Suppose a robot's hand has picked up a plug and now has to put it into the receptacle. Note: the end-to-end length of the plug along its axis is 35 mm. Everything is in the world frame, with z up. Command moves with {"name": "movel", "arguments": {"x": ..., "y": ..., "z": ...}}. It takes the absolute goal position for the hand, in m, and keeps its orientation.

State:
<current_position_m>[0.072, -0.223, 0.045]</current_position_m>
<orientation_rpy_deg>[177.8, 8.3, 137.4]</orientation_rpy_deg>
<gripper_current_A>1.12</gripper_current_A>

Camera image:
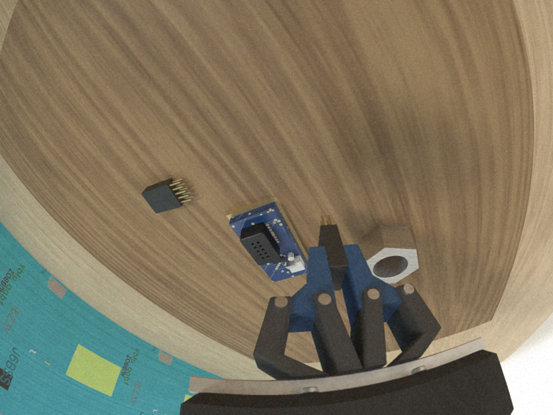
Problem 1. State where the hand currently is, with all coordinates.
[0.072, -0.223, 0.045]
